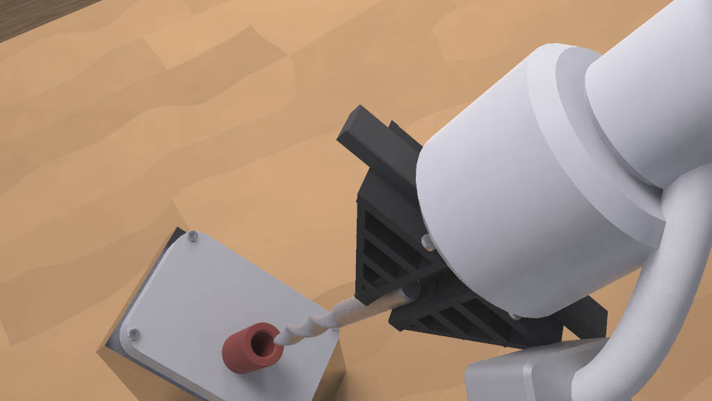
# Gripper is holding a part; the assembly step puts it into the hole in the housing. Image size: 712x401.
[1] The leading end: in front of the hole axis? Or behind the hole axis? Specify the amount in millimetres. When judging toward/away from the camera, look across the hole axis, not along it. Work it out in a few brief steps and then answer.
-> Leading end at (281, 337), hole at (263, 344)
Gap along the axis ≈ 22.3 mm
Pushed straight in, it lands at (263, 345)
Its miss has a component of 1.1 px toward the viewer
Scale that way ≈ 1.97 px/mm
Offset = 1.1 / 1.97 = 0.6 mm
=> 0.6 mm in front

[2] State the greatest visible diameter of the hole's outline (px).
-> 25

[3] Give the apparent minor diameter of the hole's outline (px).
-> 23

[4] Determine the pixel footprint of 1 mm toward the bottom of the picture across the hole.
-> 2.1

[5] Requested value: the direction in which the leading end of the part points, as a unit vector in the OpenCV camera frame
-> [-0.48, 0.30, 0.83]

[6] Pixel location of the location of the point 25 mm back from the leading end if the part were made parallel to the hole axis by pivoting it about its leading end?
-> (305, 328)
